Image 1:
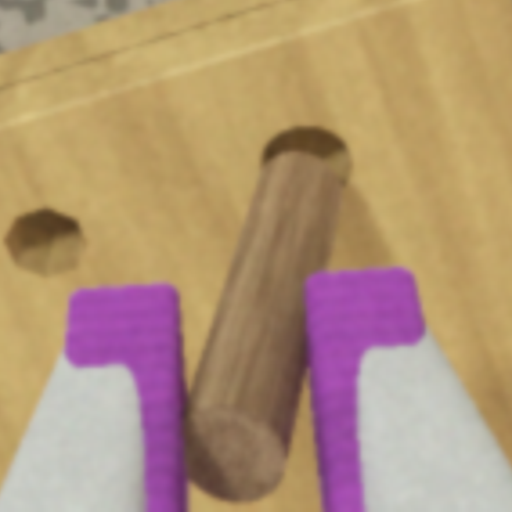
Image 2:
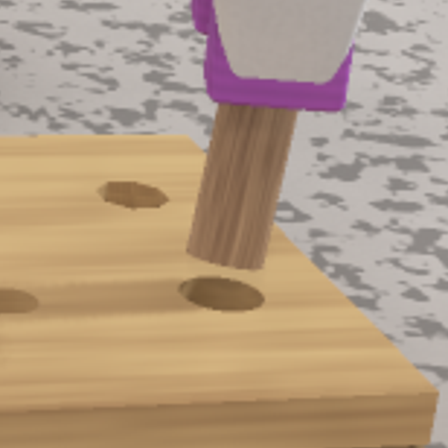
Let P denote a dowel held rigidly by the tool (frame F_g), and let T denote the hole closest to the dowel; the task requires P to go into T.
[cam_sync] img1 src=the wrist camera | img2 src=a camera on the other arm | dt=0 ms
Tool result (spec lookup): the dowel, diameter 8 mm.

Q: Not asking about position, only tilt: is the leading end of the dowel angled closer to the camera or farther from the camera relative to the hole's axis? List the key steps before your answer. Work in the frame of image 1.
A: Leading end at (300, 191)
30 mm back along its center line: (235, 433)
If it were straight, that would be at (316, 471)
The difference has a component of 33.5 px closer to the camera
At about 11.05 px/mm, that's 33.5 / 11.05 = 3.0 mm
Its tail end leans asin(3.0 / 30) = 6° that way, so its leading end points farther from the camera
Answer: farther
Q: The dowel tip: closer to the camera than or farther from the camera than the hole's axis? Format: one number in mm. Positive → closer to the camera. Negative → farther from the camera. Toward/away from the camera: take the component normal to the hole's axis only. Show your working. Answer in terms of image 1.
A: Image 1: leading end at (300, 191), hole at (306, 165)
Image 2: leading end at (224, 259), hole at (221, 294)
Let g be the gap along the axis, d the offset away from image 1's camera, and s the offset to the right in image 1
s ≈ -0.7 mm
In image 1 it looks 2.2 mm out along the axis: 0.61 g + 0.79 d = 2.2
In image 2 it looks 3.5 mm out along the axis: 0.92 g - 0.06 d - 0.38 s = 3.5
Solving: g = 3.5 mm, d = 0.1 mm
Answer: -0.1
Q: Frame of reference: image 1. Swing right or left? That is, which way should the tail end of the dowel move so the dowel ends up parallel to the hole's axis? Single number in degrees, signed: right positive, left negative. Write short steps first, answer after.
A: Leading end at (300, 191)
30 mm back along its center line: (235, 433)
If it were straight, that would be at (316, 471)
The difference has a component of 79.0 px left
At about 14.01 px/mm, that's 79.0 / 14.01 = 5.6 mm
Its tail end leans asin(5.6 / 30) = 11° that way, so its leading end points right
Answer: +11
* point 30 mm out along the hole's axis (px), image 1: (323, 428)
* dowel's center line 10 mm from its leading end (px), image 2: (246, 162)
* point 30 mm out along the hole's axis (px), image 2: (264, 7)
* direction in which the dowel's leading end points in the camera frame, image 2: [-0.20, 0.94, 0.28]
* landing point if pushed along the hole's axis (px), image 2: (219, 291)
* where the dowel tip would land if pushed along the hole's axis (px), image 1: (298, 166)
